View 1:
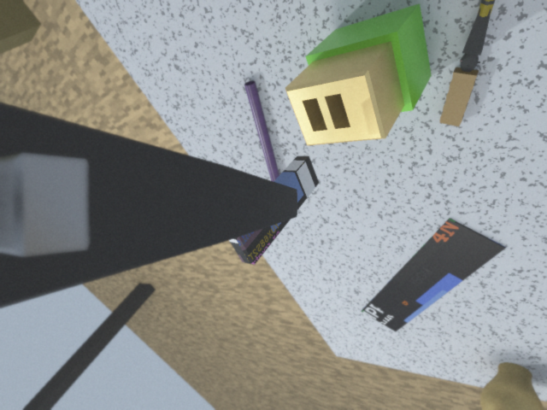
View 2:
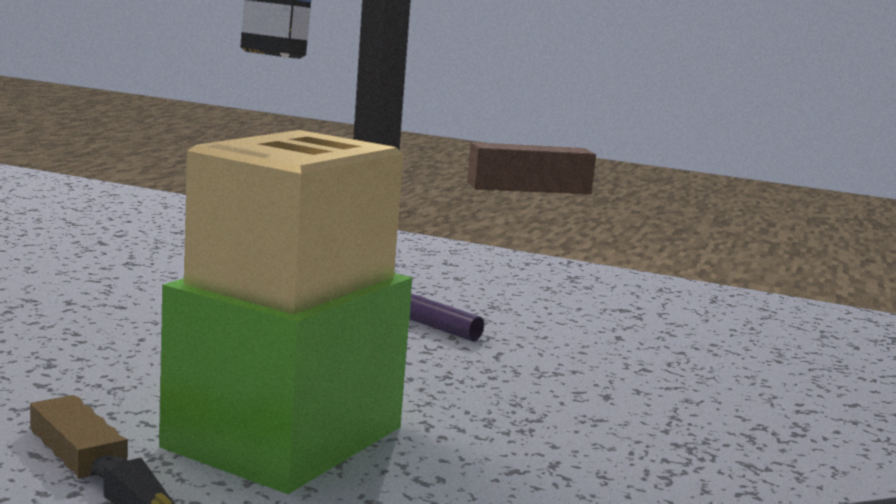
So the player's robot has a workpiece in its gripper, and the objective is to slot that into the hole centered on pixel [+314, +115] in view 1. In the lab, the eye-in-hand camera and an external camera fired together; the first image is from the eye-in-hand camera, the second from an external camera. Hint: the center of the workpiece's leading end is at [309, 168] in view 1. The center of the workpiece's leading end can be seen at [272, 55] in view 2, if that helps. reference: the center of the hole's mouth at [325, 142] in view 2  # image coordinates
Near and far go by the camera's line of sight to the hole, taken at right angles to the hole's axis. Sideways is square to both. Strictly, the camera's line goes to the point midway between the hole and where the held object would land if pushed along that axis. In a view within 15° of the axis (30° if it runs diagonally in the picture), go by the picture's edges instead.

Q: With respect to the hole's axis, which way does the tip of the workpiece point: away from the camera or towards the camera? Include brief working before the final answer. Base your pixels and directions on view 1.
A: Tip at [309, 168]
50 mm back along its center line: [246, 243]
If it were straight, that would be at [253, 243]
The difference has a component of 4.2 px away from the camera
At about 1.31 px/mm, that's 4.2 / 1.31 = 3.2 mm
Its tail end leans asin(3.2 / 50) = 4° that way, so its tip points towards the camera
Answer: towards

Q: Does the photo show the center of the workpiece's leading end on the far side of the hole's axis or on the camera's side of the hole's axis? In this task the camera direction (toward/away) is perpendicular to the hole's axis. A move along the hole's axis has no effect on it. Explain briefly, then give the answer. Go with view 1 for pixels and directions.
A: View 1: tip at [309, 168], hole at [314, 115]
View 2: tip at [272, 55], hole at [325, 142]
Let g be the gap along the axis, d the offset away from view 1's camera, and s the offset to the right in view 1
s ≈ 13.3 mm
In view 1 it looks 19.3 mm out along the axis: 0.62 g + 0.78 d - 0.05 s = 19.3
In view 2 it looks 20.3 mm out along the axis: 0.99 g + 0.16 d - 0.01 s = 20.3
Solving: g = 18.9 mm, d = 10.5 mm
Answer: far side

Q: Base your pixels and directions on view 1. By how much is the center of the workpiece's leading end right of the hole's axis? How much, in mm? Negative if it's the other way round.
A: +13.3

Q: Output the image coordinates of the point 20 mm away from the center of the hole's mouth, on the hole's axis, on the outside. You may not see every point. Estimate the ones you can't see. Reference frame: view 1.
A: [295, 137]

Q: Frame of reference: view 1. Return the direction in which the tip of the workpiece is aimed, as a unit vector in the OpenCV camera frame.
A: [0.54, -0.64, 0.55]

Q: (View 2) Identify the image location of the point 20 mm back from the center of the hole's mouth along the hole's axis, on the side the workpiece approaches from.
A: [329, 58]

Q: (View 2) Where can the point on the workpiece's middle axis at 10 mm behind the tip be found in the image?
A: [276, 13]

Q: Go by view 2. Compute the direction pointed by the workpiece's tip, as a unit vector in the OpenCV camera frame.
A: [-0.12, 0.98, 0.18]

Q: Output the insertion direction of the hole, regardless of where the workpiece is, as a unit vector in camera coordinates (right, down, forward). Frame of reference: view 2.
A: [-0.08, 0.96, 0.25]

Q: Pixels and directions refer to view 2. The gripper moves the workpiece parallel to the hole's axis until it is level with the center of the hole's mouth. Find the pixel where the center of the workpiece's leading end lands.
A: [269, 132]

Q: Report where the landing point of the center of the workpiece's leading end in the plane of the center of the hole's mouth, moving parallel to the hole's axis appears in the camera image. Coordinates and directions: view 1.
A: [325, 146]
